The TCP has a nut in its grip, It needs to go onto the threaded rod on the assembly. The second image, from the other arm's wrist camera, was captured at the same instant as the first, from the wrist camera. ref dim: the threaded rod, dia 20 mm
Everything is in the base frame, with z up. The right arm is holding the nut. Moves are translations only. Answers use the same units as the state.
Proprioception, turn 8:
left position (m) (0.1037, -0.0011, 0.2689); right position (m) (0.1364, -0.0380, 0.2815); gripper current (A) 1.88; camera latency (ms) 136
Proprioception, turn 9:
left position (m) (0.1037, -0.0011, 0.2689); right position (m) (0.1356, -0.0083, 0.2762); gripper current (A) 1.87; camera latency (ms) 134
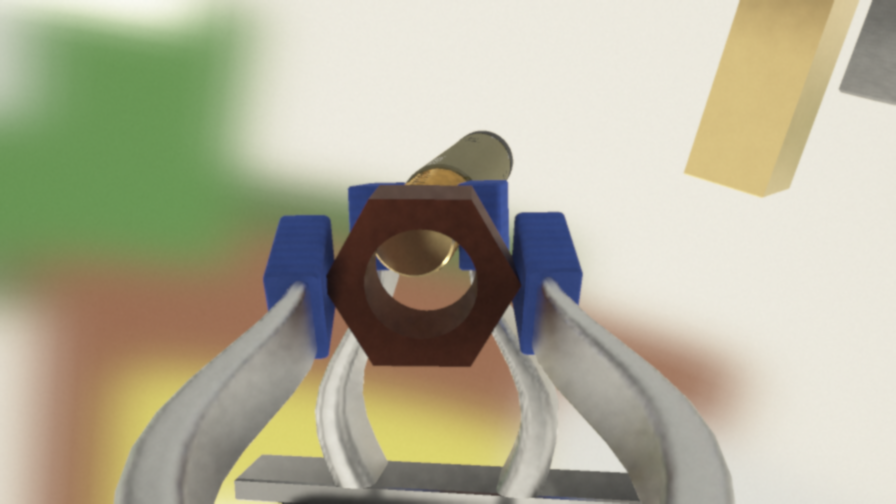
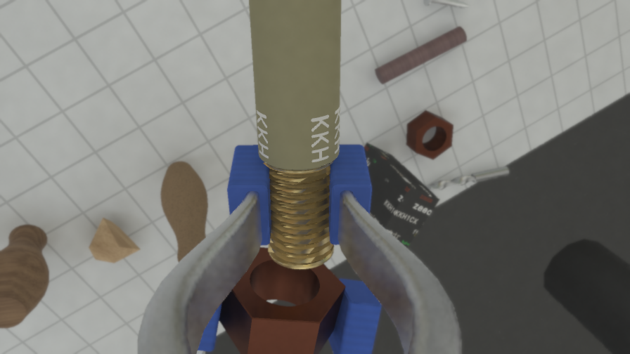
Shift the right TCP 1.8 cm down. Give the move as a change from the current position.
(0.0000, 0.0000, -0.0180)
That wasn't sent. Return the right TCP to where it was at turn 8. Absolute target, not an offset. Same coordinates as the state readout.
(0.1364, -0.0380, 0.2815)
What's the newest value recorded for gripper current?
1.87 A
